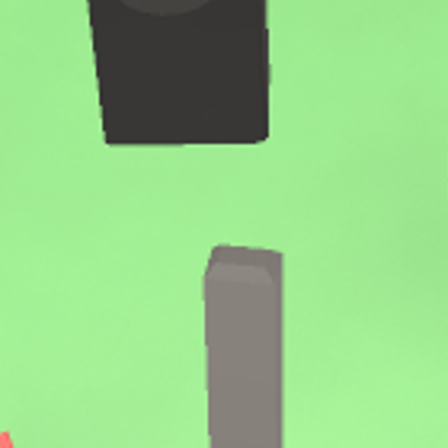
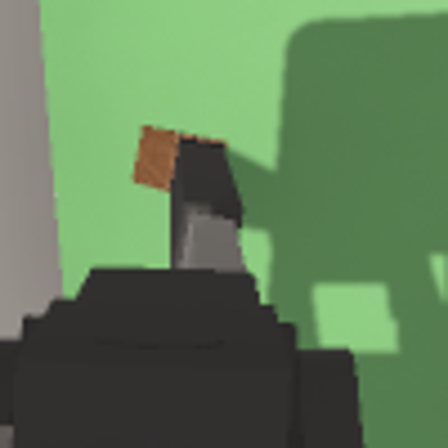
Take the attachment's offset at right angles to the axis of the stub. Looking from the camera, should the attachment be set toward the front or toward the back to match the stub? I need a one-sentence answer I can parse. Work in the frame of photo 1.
It should be set toward the back.

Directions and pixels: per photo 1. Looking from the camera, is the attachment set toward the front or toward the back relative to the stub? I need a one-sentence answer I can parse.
It is set toward the front.

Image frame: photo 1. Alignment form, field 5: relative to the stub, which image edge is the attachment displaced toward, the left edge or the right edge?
Left edge

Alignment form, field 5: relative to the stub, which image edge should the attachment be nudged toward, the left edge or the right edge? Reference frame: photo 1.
Right edge

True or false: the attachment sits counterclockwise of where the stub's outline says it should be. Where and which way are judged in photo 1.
True.

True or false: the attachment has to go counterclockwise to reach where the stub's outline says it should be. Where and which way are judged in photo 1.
False.

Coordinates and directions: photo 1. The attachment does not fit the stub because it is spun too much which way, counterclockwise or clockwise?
counterclockwise
